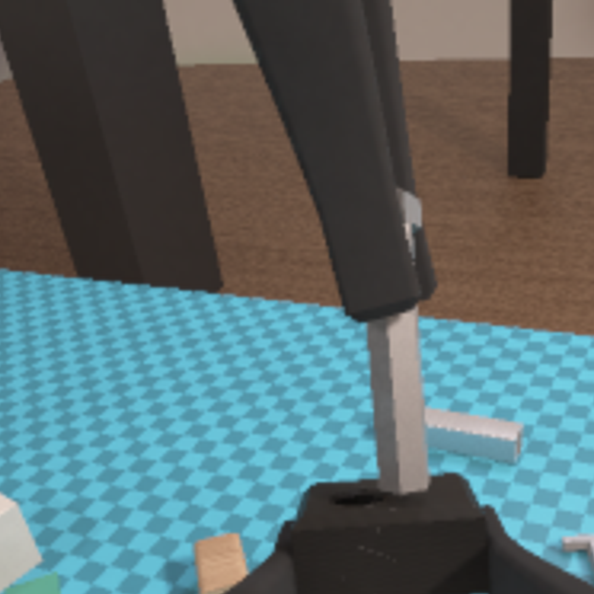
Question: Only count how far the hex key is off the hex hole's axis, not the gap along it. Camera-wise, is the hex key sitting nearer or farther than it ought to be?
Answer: nearer
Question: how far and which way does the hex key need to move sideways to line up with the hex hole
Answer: 8.4 mm left
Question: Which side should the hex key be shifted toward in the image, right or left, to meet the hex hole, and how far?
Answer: Left, 8.4 mm
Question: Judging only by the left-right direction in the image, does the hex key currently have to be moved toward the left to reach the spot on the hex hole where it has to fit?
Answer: Yes
